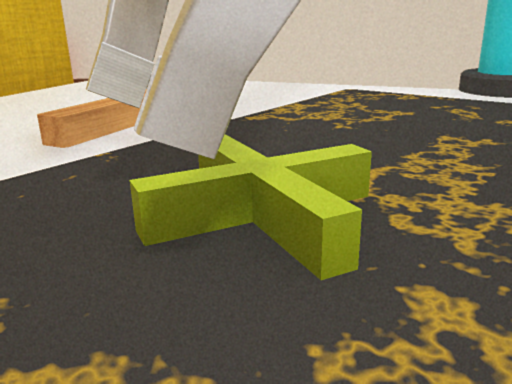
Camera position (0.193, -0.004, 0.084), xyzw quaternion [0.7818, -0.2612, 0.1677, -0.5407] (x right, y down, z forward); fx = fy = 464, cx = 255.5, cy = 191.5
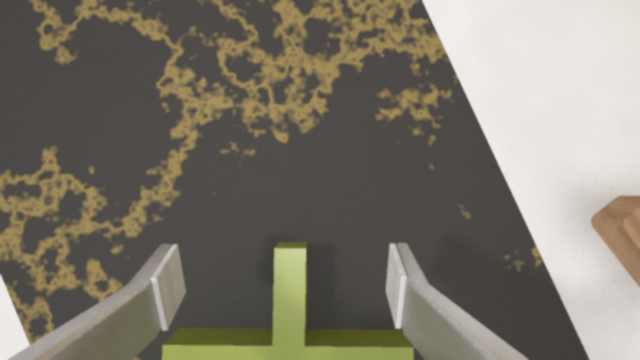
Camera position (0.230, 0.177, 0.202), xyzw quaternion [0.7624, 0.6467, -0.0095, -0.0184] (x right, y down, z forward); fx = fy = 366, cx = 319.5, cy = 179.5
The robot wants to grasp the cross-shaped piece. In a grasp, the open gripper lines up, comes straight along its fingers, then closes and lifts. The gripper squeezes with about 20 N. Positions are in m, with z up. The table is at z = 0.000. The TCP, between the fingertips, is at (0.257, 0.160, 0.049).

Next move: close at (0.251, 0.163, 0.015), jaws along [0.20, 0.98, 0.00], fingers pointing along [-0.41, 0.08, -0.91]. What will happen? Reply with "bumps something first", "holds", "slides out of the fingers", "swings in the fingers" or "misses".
holds
